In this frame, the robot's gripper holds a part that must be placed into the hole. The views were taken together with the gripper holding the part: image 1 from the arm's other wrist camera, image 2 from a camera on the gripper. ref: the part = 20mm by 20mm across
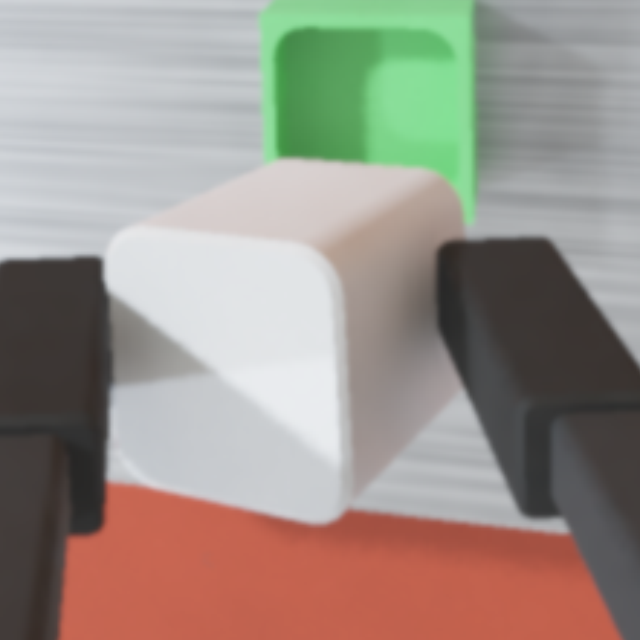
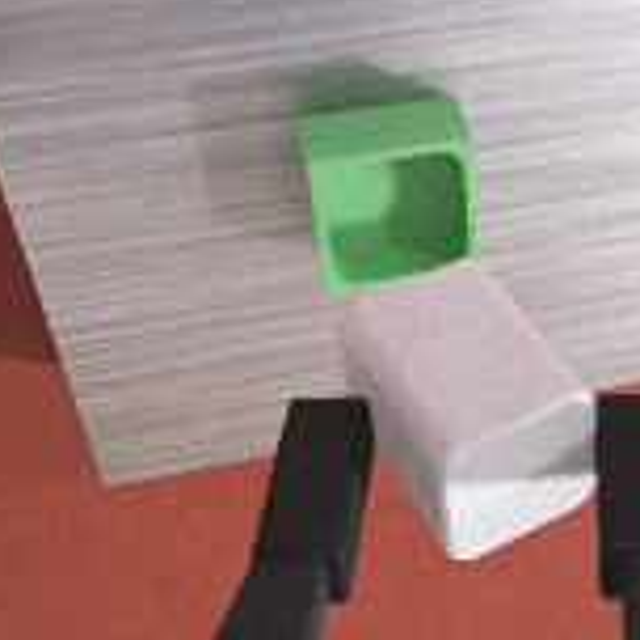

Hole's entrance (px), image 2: [398, 219]
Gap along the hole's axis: 33 mm
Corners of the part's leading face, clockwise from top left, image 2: [334, 311], [475, 253], [484, 360], [356, 418]
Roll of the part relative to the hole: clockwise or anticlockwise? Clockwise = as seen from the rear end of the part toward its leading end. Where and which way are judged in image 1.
Anticlockwise
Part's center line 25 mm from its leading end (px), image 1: [231, 363]
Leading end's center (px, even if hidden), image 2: [414, 337]
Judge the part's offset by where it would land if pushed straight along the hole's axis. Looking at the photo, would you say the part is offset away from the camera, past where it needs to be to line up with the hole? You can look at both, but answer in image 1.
Yes
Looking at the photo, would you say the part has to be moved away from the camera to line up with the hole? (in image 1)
No
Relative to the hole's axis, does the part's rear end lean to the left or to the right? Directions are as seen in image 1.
Left
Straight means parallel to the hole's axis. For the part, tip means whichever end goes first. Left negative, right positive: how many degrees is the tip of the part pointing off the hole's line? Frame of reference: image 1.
16°
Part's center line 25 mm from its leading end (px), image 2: [515, 470]
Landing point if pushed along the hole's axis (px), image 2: [370, 191]
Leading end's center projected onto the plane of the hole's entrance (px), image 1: [397, 165]
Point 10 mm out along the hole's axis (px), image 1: [353, 141]
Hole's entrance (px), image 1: [364, 117]
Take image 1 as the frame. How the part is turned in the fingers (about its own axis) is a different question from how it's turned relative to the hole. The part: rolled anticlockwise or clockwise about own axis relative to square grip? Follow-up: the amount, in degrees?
0 degrees
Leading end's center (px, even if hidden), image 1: [362, 273]
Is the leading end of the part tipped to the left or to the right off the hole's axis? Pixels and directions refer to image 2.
Left
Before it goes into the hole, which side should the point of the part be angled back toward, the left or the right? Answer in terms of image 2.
It should be angled back toward the right.
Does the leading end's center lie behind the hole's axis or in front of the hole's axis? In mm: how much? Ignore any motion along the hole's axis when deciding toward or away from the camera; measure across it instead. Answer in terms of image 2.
In front, 6 mm
